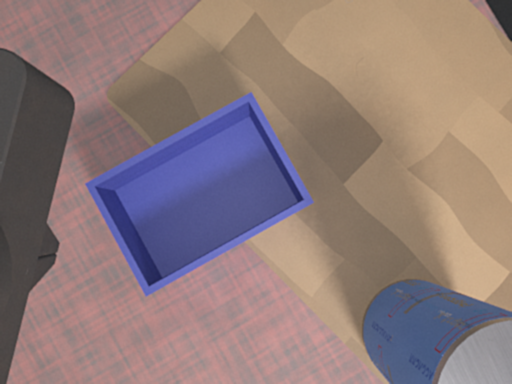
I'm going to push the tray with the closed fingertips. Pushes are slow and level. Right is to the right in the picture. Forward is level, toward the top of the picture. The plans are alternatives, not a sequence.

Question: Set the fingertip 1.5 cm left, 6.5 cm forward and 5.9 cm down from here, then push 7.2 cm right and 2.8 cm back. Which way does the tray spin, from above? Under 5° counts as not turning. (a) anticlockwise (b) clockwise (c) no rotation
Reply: a

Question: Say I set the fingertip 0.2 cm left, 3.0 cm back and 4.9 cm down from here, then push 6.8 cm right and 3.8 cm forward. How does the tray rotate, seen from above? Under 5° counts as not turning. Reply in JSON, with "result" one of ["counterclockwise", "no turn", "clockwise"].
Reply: {"result": "counterclockwise"}

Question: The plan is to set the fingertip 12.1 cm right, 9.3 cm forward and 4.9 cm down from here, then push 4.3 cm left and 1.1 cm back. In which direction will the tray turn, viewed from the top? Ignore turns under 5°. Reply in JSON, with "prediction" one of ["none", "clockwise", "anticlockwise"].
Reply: {"prediction": "anticlockwise"}

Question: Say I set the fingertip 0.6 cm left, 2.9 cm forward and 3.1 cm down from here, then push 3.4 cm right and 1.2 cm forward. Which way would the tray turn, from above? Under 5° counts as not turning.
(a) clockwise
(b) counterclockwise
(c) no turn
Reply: a

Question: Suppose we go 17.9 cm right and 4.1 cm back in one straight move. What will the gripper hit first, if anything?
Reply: The can

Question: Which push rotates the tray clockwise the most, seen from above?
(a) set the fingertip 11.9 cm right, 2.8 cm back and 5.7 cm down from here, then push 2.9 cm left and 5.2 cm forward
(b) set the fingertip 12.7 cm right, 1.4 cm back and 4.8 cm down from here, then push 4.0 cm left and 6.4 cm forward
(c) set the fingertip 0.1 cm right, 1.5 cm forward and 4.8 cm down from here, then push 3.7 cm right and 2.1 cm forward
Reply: (c)

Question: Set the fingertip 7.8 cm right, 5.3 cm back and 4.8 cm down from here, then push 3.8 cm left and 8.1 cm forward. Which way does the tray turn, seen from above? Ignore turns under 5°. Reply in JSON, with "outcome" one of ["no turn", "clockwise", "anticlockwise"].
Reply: {"outcome": "clockwise"}

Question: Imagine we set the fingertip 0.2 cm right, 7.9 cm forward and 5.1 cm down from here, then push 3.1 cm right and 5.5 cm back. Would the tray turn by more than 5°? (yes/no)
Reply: yes
